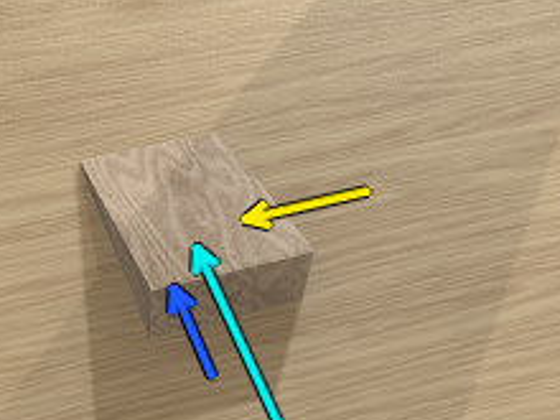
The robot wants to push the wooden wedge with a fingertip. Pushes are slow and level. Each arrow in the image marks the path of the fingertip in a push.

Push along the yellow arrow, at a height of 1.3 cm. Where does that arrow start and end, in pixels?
From (366, 191) to (245, 219)

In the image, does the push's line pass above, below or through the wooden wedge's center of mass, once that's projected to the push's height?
Through it

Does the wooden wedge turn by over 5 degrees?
No
